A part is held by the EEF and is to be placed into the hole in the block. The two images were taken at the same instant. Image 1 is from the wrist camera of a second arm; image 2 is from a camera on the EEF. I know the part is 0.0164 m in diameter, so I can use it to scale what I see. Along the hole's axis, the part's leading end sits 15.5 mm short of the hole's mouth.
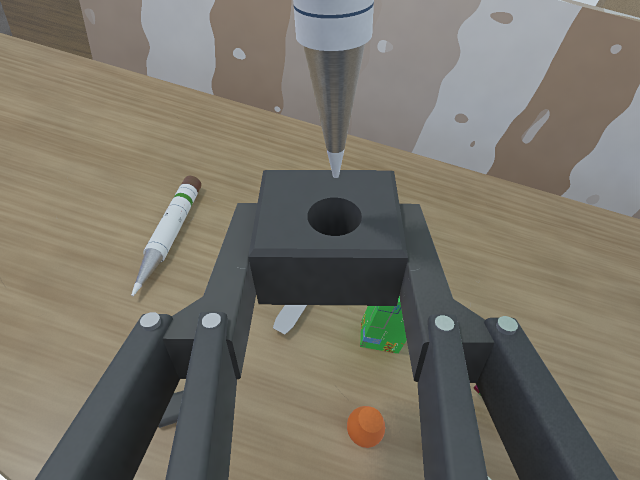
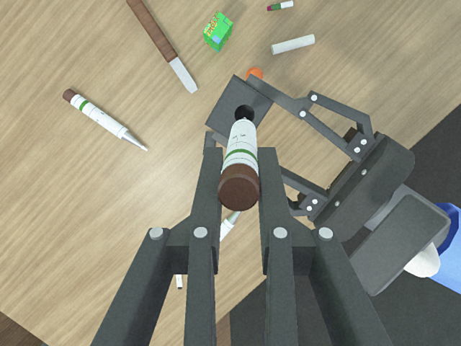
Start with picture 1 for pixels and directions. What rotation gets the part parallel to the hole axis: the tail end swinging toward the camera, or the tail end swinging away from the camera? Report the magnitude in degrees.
1° toward

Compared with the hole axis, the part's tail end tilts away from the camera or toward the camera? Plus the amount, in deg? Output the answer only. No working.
1° away

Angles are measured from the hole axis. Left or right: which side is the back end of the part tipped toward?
Left
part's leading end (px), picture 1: [335, 176]
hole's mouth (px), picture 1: [334, 215]
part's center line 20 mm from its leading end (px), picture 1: [335, 112]
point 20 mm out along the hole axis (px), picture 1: [335, 164]
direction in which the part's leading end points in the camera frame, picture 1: [0.04, 0.68, 0.73]
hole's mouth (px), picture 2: [244, 114]
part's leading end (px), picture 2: [244, 118]
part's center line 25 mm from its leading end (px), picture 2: [243, 126]
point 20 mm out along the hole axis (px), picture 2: [244, 120]
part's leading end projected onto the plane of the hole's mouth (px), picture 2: [244, 114]
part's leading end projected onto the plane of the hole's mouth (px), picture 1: [334, 215]
